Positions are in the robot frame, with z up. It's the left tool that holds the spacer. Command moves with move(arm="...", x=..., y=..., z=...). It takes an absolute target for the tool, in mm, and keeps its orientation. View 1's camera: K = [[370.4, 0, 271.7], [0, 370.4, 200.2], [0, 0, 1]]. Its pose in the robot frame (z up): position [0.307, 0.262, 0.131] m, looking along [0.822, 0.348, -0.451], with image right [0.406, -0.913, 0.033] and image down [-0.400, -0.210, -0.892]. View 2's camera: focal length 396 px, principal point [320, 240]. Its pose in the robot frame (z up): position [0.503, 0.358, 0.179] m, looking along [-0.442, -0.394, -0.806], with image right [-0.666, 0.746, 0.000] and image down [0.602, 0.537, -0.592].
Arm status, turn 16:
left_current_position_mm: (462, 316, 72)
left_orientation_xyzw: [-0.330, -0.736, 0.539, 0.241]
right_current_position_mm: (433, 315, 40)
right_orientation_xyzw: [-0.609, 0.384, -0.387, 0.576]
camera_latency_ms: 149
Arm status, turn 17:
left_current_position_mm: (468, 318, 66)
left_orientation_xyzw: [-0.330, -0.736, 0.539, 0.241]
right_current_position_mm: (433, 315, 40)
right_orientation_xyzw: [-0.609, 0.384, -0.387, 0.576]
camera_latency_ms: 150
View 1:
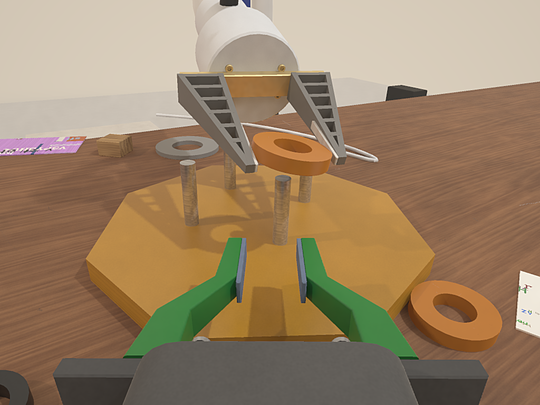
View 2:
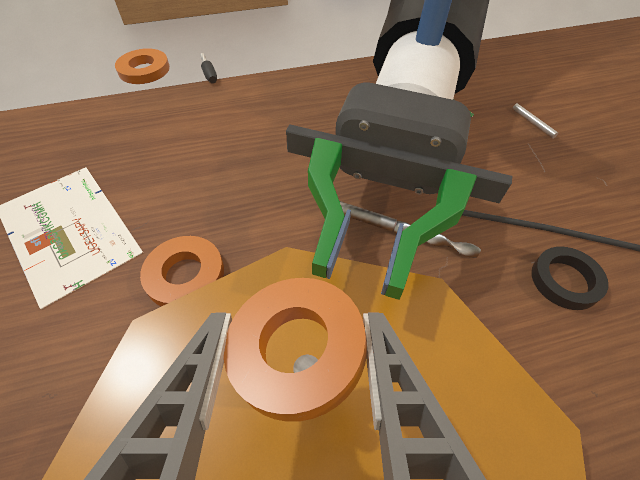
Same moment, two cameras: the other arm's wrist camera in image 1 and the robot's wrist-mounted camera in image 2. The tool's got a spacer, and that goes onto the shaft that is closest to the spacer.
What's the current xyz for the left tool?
(468, 318, 66)
